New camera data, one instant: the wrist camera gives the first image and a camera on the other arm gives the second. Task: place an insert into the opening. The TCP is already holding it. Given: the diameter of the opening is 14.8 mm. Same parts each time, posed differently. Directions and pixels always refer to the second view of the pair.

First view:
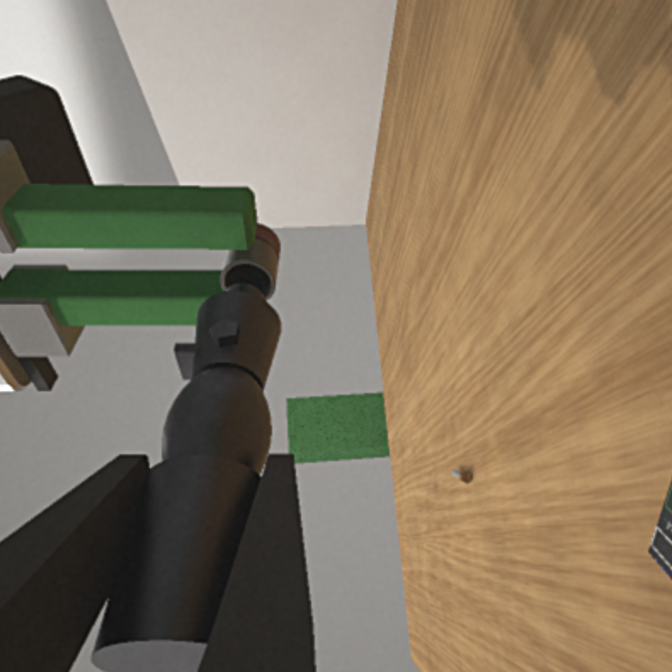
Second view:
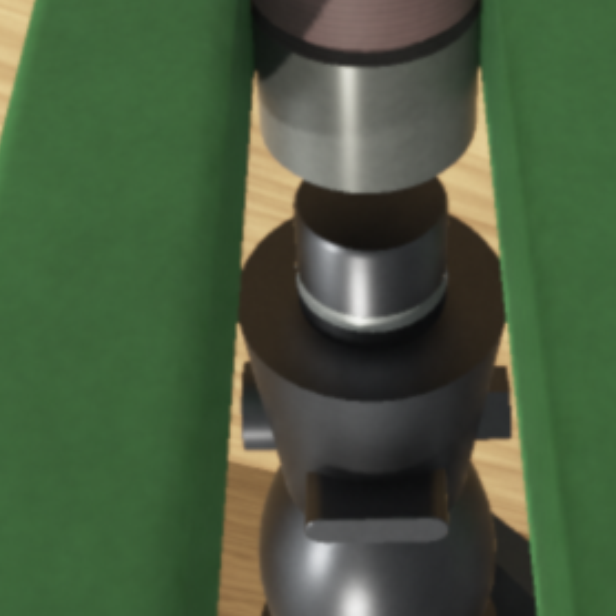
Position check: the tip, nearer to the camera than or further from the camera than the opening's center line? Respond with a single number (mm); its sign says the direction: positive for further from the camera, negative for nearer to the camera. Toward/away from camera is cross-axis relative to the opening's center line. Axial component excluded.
-0.1
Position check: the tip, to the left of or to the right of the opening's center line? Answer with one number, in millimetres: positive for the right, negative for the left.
0.1
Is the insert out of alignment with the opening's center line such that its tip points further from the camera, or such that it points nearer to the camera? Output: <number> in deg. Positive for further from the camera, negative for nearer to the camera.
0
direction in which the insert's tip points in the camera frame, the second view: [-0.01, -0.77, -0.63]

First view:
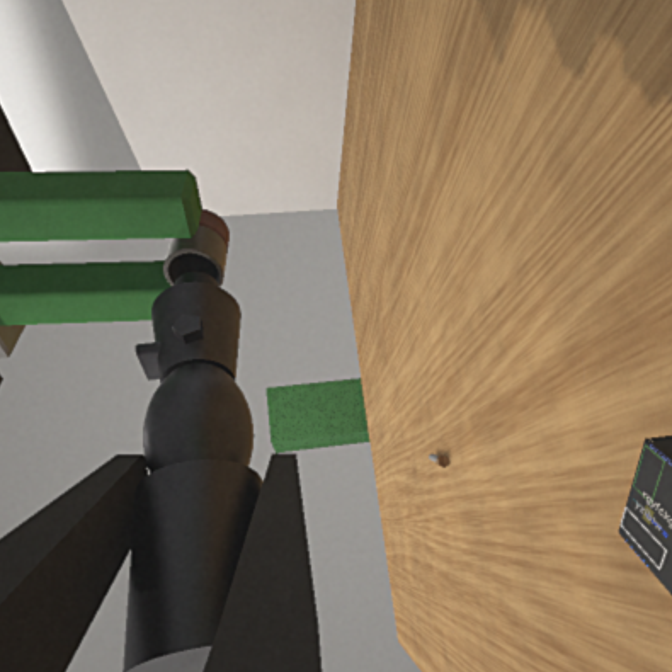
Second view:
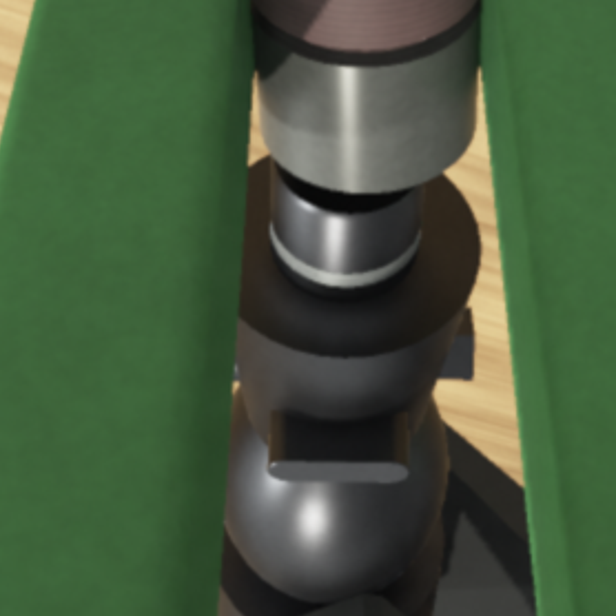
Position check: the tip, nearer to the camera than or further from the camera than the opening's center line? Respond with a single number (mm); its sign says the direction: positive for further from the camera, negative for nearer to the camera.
1.1
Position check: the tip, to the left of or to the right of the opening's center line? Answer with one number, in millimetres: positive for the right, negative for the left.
-1.6
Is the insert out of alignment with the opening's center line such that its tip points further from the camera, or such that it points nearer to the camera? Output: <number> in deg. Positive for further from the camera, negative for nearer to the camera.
-7
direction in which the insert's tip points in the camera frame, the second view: [0.05, -0.69, -0.72]

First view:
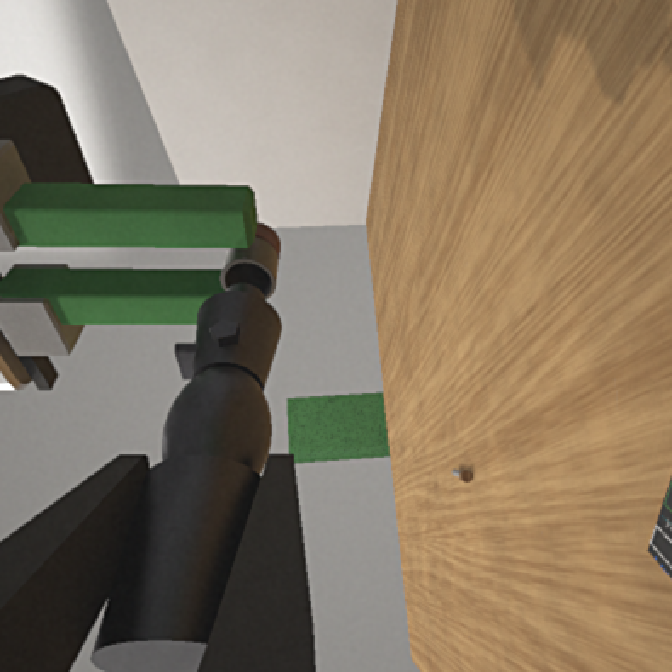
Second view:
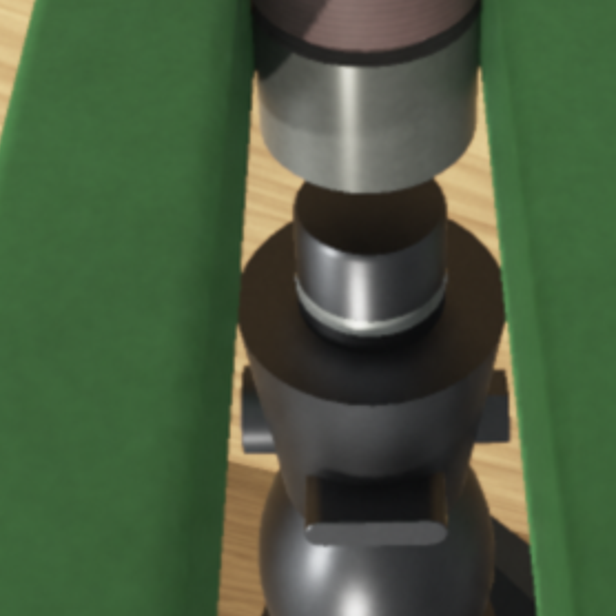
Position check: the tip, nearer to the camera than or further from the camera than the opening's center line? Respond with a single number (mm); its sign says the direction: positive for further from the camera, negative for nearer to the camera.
0.0
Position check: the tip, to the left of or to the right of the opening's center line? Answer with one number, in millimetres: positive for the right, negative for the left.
0.0
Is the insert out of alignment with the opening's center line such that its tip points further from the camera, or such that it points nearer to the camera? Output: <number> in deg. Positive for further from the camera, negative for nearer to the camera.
0
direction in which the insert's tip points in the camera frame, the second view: [-0.01, -0.77, -0.63]

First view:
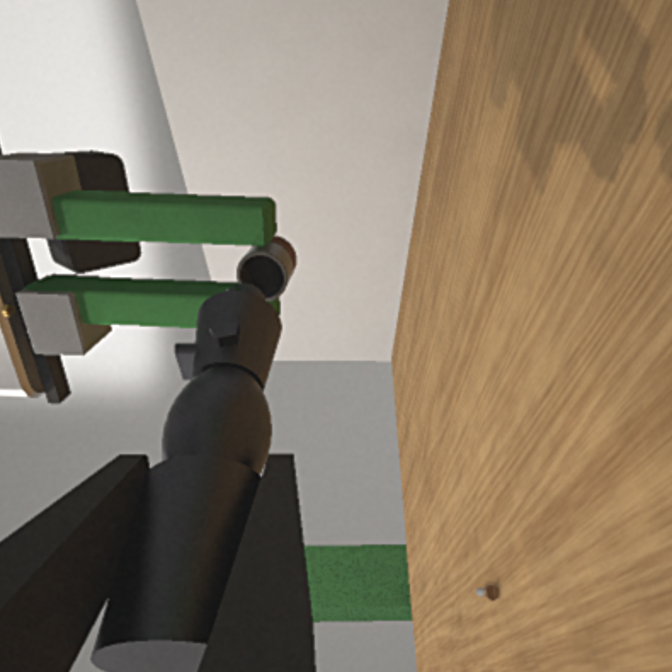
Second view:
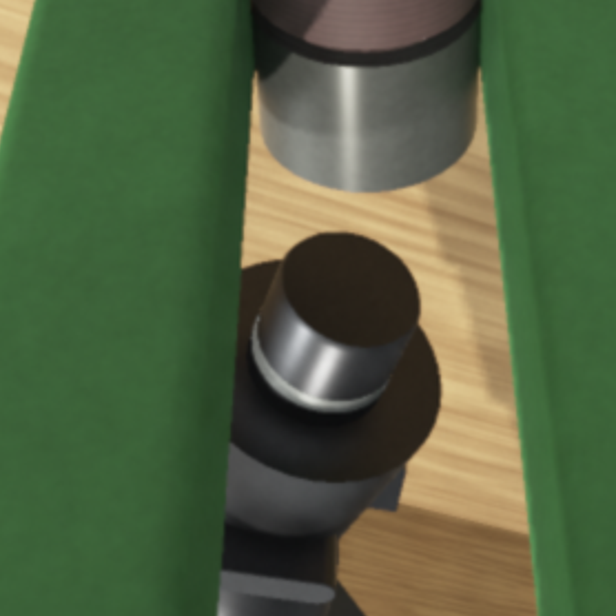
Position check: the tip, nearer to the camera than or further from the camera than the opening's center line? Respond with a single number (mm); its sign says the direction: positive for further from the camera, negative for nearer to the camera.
-1.8
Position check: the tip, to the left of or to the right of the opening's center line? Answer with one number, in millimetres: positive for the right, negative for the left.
-1.7
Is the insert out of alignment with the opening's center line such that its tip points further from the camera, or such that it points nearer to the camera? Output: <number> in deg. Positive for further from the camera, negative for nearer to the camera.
-5
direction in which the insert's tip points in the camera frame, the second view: [0.29, -0.69, -0.66]
